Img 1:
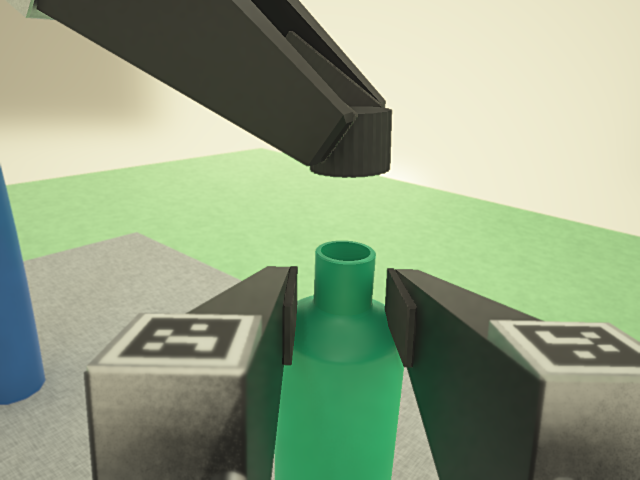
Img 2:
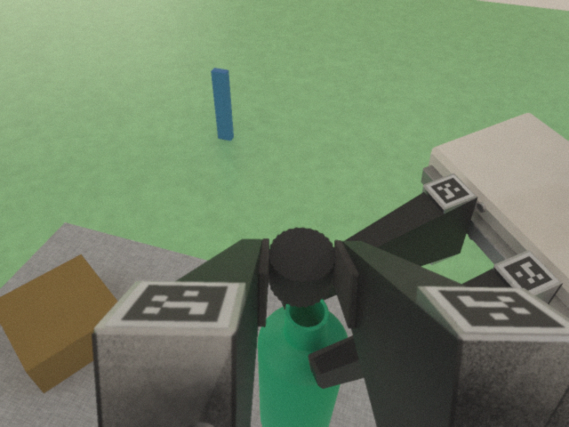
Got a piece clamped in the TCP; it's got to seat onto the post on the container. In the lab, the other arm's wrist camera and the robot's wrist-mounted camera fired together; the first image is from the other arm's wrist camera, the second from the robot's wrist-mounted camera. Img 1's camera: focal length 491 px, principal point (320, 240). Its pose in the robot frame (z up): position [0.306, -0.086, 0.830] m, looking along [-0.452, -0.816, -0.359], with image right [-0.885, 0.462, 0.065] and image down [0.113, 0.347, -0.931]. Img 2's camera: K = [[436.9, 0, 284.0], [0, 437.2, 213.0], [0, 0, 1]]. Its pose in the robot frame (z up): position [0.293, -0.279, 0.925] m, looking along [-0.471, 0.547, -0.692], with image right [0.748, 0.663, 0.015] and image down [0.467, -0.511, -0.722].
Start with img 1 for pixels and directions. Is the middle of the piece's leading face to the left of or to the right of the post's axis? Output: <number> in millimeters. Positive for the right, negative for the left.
0

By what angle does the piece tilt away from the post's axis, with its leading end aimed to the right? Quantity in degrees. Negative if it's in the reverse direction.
3

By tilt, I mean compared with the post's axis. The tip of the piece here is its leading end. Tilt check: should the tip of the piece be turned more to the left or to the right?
left

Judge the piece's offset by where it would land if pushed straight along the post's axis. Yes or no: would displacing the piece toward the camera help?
Yes

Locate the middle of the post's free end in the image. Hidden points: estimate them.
(345, 251)

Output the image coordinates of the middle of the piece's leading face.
(349, 169)

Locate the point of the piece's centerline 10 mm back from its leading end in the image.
(349, 132)

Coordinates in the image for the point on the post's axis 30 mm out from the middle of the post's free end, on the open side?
(351, 146)

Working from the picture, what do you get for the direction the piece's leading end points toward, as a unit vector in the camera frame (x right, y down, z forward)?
[0.02, 0.94, 0.34]

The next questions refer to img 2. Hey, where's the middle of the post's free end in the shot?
(307, 311)

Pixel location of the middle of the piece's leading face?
(299, 279)

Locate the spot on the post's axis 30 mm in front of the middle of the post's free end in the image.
(312, 264)

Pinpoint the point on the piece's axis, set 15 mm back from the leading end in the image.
(302, 255)

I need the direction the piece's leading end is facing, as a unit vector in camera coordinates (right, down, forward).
[-0.02, 0.66, 0.75]

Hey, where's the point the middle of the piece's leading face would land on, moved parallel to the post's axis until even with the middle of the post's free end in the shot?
(296, 314)

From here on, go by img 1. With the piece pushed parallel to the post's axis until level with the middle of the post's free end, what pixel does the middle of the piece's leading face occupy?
(345, 245)
